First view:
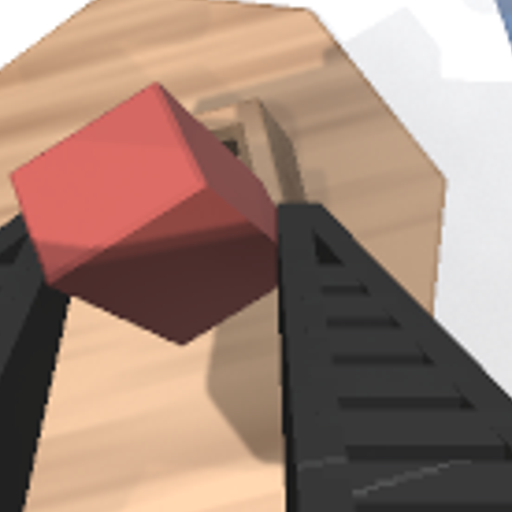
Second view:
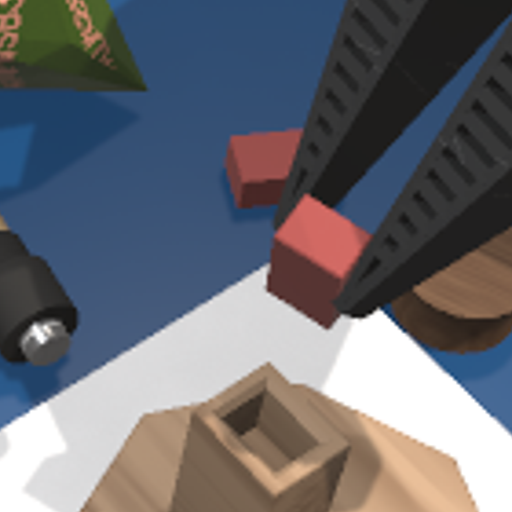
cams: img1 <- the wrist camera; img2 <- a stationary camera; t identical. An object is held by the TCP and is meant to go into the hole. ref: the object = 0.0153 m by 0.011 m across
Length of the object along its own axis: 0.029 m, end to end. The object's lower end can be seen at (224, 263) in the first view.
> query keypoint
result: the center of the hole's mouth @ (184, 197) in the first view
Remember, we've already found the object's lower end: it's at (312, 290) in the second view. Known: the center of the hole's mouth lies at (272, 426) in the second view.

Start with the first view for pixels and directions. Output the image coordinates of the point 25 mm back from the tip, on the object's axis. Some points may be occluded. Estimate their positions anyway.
(122, 192)
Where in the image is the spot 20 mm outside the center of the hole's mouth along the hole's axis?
(149, 180)
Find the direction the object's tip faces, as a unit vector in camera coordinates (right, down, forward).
[0.33, 0.47, 0.82]
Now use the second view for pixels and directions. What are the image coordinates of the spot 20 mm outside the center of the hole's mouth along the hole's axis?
(287, 373)
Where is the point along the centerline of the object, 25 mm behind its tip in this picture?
(322, 243)
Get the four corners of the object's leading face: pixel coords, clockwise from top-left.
(296, 253), (356, 290), (328, 328), (268, 290)
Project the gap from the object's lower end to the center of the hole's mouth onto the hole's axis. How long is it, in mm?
30 mm
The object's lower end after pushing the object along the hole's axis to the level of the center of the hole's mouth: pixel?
(288, 372)
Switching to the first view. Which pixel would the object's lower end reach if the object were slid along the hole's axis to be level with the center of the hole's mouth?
(263, 271)
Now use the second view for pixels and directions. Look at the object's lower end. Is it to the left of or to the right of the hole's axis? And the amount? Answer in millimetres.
0 mm
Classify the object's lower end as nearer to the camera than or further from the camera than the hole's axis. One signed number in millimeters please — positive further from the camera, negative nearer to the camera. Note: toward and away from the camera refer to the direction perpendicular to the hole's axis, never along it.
15
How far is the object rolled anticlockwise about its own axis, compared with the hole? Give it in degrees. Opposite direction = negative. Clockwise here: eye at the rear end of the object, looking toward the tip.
16
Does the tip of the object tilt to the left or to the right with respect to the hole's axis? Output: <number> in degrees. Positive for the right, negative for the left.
1
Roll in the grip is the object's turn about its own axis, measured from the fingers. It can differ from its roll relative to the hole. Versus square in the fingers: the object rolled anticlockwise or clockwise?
anticlockwise
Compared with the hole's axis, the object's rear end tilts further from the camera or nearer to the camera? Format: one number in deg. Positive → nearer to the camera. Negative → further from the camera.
16
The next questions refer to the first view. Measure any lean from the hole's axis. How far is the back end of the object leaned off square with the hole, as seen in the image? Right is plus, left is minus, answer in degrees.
-11°
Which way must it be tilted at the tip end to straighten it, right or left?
left
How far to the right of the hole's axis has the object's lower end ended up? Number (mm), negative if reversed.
11
